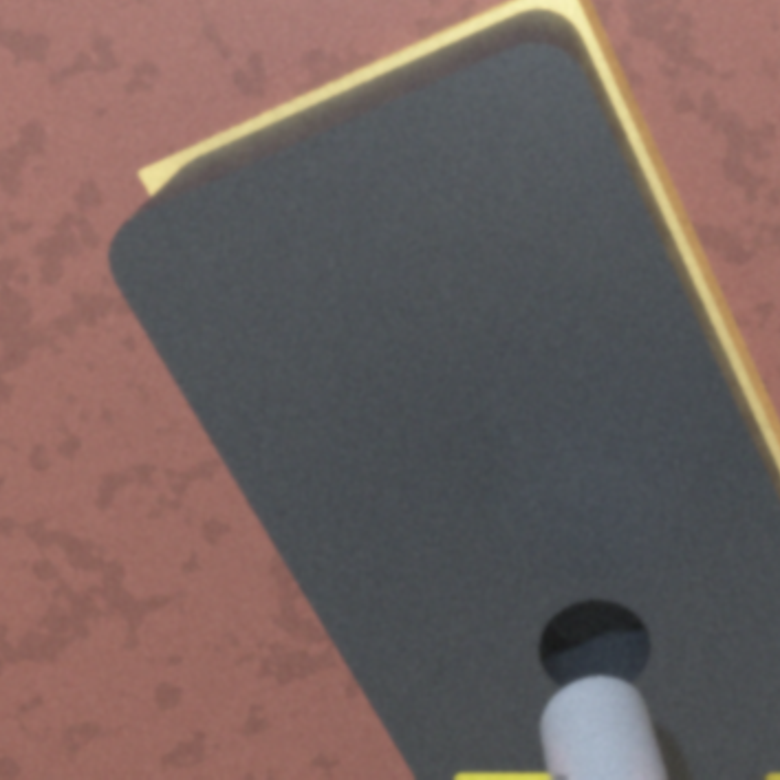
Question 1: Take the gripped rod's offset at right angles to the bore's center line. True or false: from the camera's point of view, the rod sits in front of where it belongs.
True

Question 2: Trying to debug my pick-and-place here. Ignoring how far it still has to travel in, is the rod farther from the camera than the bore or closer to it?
Closer

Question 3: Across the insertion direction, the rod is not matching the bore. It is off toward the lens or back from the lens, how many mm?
Toward the lens, 1.3 mm.

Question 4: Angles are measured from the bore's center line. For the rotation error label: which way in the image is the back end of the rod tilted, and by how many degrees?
Right, 7.5°

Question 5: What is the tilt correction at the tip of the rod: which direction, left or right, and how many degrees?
Right, 7.5°
